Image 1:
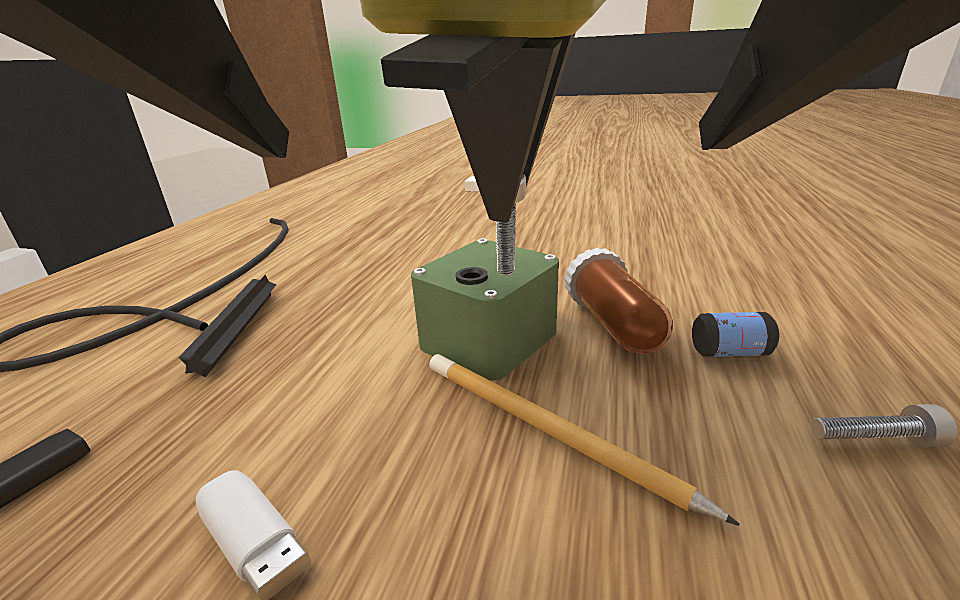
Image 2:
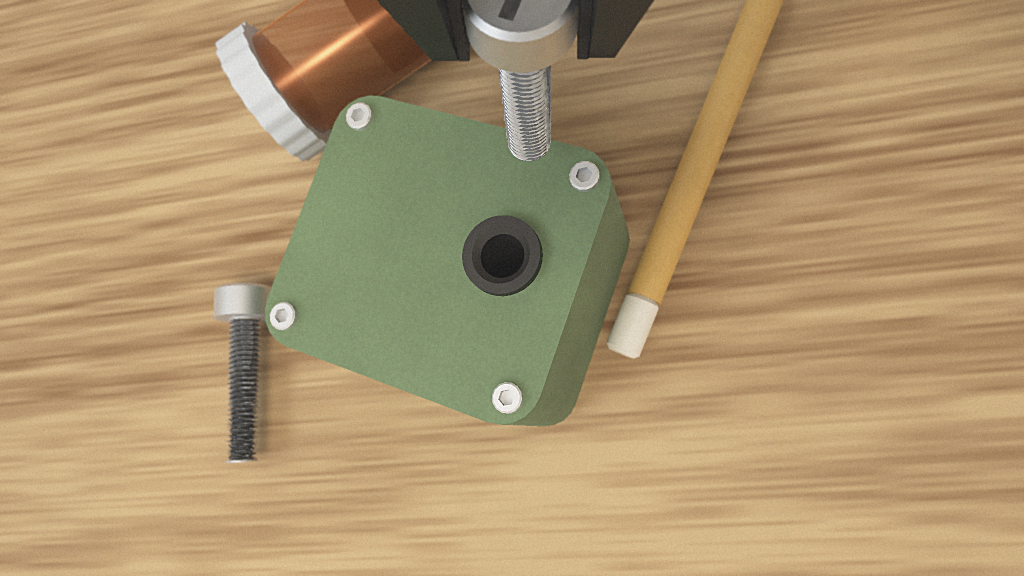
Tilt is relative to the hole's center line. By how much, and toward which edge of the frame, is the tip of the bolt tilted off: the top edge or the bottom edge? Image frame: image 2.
4° toward the bottom edge
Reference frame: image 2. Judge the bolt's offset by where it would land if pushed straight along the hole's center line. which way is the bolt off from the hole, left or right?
right
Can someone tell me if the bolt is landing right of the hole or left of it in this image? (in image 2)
It's landing right of it.
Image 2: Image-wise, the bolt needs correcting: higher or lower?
Lower
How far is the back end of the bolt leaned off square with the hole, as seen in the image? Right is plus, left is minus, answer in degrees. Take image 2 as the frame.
11°
